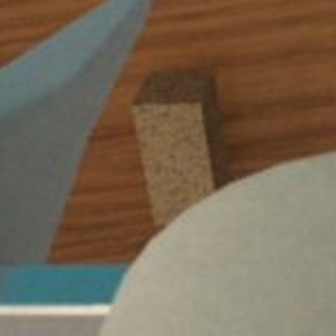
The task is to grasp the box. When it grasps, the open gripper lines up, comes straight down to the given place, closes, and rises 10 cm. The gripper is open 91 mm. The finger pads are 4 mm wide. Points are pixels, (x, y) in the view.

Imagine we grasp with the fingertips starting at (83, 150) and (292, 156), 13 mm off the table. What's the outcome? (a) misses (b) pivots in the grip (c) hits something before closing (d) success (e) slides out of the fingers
d
